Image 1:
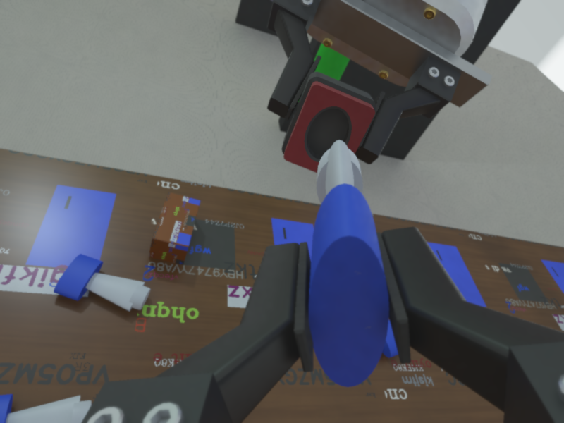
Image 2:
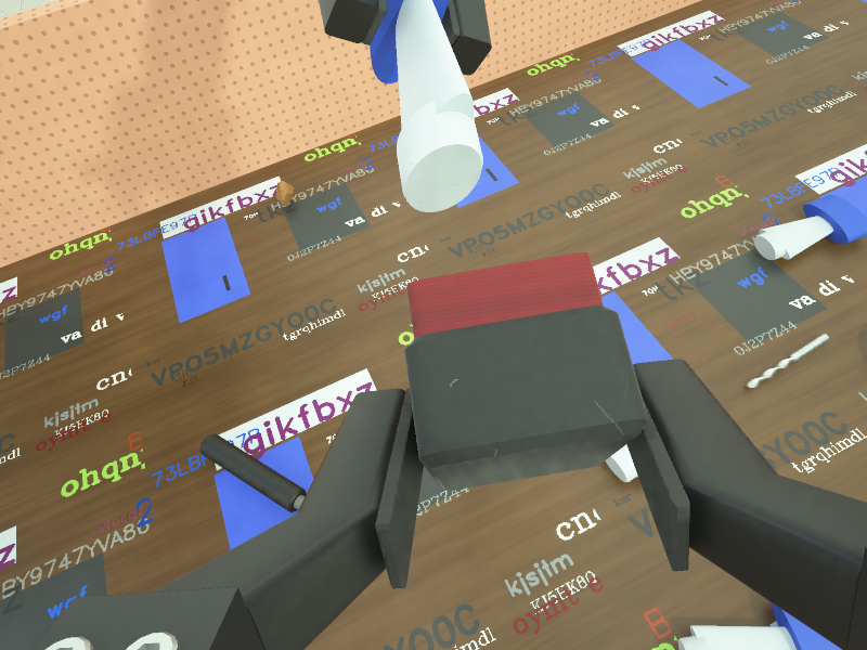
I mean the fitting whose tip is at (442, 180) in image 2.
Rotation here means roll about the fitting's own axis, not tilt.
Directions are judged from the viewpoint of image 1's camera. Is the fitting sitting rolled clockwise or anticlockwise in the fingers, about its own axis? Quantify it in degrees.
clockwise, 7°
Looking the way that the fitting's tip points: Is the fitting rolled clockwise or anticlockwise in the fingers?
clockwise
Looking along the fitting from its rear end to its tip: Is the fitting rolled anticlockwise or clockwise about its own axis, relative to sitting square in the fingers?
clockwise
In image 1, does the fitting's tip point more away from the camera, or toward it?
away
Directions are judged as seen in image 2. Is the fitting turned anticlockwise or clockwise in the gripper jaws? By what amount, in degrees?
anticlockwise, 7°
